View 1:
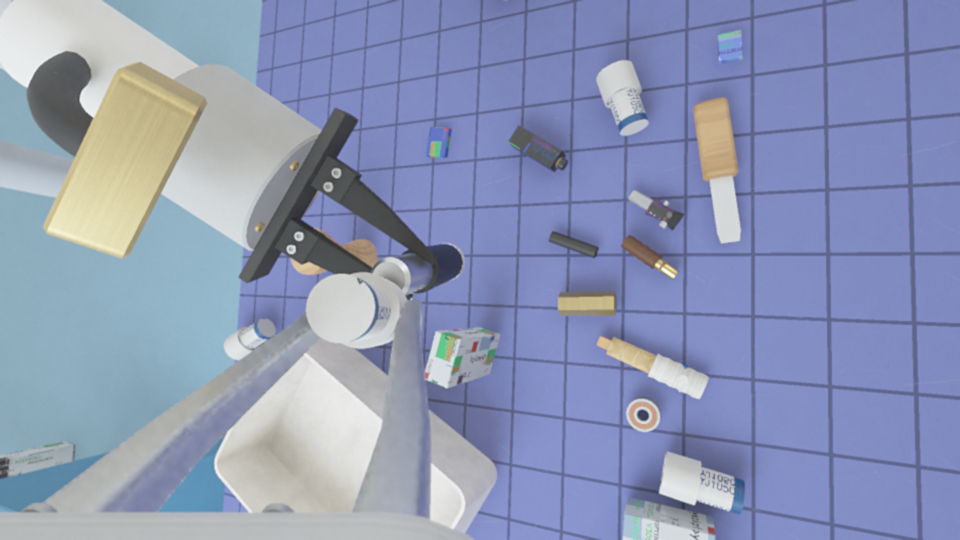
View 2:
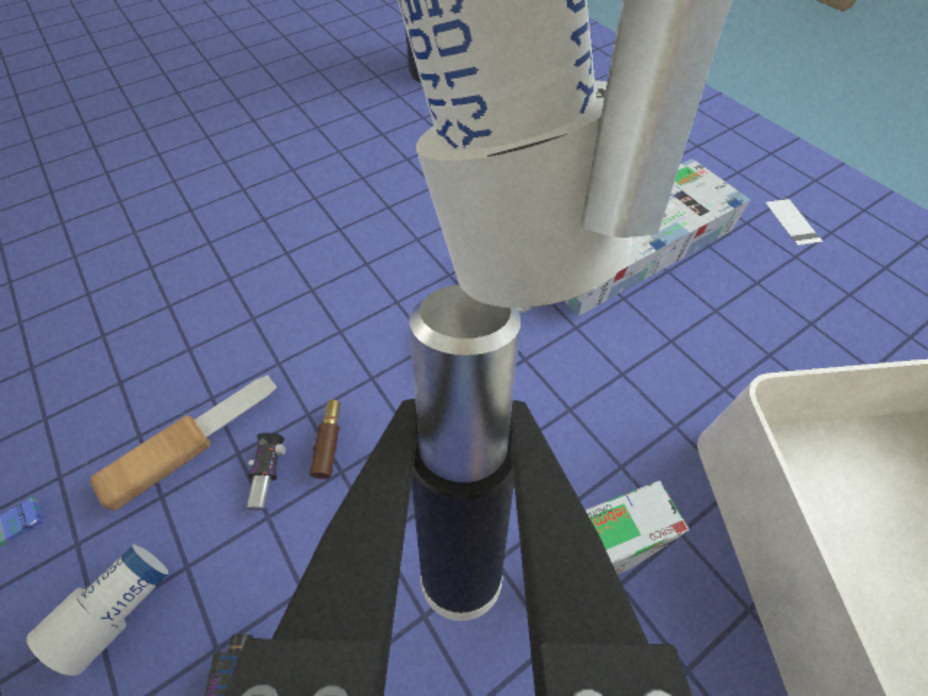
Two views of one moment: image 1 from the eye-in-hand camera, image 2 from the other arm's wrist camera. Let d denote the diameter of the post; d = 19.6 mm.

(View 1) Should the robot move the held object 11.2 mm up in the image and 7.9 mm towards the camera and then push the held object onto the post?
Not yet. Swing the held object's back end 7 degrees down in the image and 14 degrees away from the camera, pivoting on its leading end. Then make that move, and guide it straight on.
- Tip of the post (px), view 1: (388, 279)
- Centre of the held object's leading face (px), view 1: (375, 311)
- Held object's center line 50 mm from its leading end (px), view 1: (341, 308)
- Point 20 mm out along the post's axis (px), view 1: (370, 284)
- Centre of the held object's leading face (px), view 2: (541, 257)
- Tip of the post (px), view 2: (465, 309)
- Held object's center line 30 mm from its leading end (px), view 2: (503, 63)
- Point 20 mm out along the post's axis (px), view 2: (466, 199)
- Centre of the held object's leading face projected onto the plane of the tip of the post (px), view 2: (536, 295)
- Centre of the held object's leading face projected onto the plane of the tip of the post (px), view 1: (382, 308)
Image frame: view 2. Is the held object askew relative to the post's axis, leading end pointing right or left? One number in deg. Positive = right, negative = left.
16
